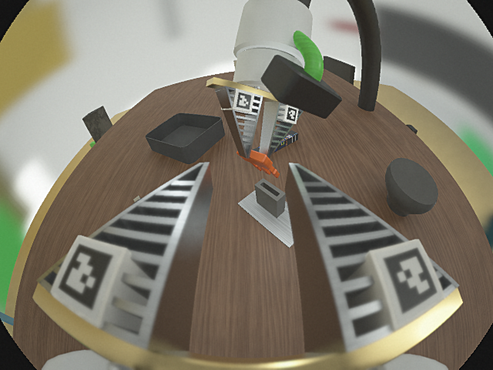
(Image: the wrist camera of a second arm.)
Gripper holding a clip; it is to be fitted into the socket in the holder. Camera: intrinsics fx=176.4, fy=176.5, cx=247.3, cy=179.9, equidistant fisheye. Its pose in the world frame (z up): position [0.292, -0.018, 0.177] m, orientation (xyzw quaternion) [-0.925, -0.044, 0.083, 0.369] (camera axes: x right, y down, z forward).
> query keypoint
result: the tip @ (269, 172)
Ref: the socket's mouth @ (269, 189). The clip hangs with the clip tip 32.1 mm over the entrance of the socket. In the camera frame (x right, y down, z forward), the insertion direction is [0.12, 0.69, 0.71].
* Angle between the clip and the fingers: 62°
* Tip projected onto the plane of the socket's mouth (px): (269, 190)
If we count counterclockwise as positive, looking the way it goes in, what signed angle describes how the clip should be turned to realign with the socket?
-9°
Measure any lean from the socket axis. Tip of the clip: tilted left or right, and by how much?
Right by 21°
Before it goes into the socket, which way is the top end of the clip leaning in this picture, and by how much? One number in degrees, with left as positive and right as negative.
21°
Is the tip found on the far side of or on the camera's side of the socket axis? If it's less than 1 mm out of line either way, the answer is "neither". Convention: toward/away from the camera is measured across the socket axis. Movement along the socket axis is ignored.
Camera's side
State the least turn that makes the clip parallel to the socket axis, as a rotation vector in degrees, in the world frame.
[-23, 19, 0]
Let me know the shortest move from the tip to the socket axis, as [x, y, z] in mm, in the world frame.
[-0.4, 2.6, 0.0]
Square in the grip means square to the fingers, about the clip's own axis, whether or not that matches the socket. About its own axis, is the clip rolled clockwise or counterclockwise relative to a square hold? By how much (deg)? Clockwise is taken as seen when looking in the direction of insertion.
Counterclockwise, 33°
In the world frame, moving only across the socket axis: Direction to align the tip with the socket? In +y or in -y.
+y
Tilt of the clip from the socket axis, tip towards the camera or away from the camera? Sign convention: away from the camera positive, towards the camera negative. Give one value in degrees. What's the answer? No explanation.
22
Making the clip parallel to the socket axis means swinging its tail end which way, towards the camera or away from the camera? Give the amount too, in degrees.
Away, 22°
